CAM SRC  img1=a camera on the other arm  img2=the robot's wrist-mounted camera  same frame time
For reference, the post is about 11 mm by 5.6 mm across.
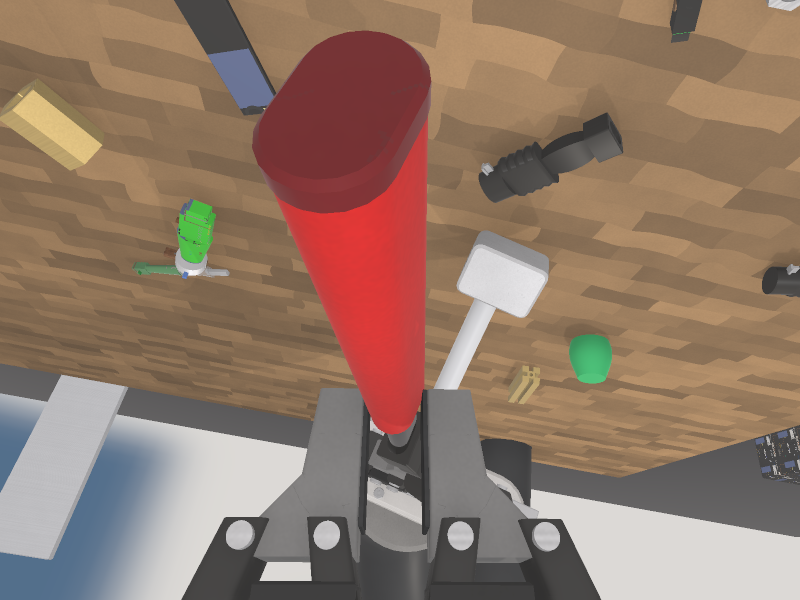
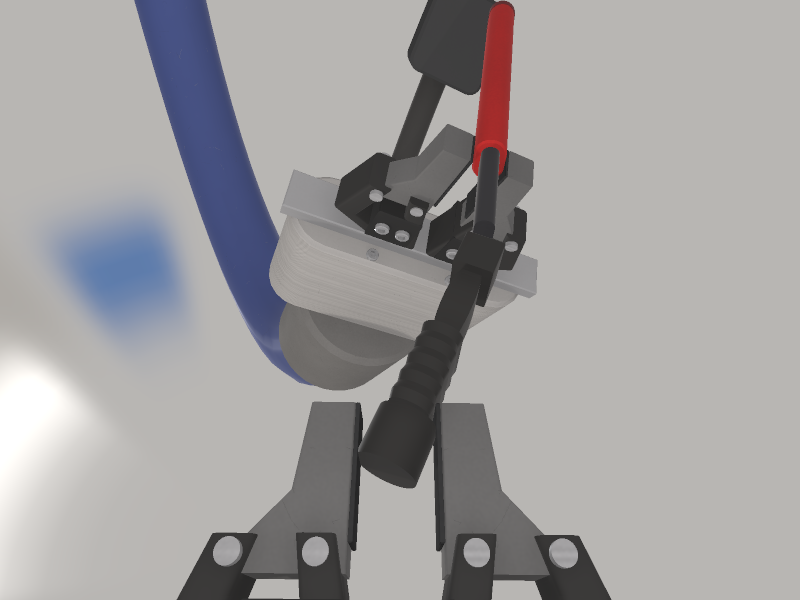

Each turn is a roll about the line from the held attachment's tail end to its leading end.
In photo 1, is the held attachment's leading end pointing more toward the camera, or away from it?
Toward
